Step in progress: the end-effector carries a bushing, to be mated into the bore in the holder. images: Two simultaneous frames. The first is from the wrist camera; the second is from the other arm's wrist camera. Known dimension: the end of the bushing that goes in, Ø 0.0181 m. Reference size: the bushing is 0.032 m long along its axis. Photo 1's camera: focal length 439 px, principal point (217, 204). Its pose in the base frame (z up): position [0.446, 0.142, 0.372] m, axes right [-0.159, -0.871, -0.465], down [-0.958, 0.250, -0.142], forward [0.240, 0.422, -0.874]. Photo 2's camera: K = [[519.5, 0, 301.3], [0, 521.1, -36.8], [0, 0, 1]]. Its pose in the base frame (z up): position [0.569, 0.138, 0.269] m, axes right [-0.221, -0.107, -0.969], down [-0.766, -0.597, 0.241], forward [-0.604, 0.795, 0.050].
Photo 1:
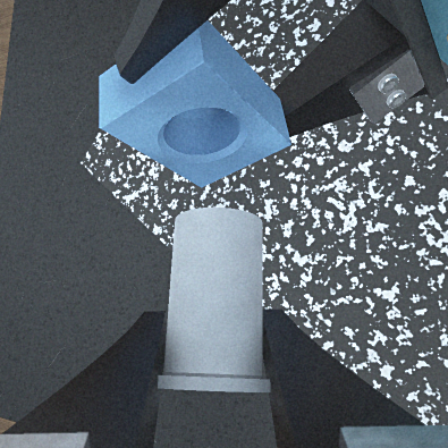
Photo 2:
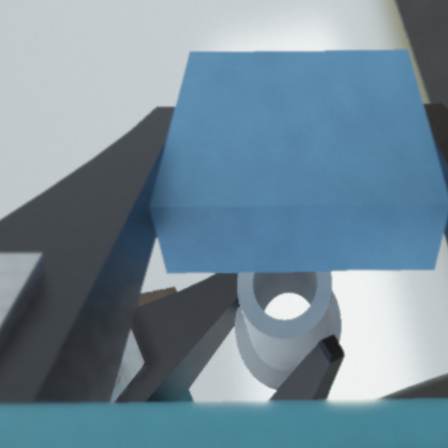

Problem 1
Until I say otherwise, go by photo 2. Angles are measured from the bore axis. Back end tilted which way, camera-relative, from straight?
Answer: Away from the camera.

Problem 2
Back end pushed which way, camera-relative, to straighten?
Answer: Toward the camera.

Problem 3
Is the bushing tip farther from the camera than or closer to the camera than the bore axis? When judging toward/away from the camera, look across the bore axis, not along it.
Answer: Closer

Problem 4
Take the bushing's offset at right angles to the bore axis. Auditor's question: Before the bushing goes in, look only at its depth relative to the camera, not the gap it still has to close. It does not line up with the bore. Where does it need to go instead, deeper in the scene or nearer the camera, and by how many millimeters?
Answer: Deeper in the scene, 2.9 mm
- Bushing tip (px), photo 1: (218, 223)
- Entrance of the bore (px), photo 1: (202, 137)
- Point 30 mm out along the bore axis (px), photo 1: (218, 251)
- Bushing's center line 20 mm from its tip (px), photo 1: (215, 321)
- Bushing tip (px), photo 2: (285, 280)
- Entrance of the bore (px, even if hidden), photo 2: (300, 182)
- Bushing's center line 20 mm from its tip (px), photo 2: (287, 309)
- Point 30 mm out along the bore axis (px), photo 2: (301, 277)
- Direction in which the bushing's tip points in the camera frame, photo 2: [0.00, -0.73, -0.68]
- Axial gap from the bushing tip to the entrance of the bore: 25.4 mm
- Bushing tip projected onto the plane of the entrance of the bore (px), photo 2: (281, 198)
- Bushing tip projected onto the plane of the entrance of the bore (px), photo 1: (204, 126)

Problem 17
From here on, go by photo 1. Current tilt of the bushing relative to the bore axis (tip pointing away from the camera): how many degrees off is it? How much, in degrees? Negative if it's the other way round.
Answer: -6

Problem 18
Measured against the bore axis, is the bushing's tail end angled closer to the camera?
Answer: No
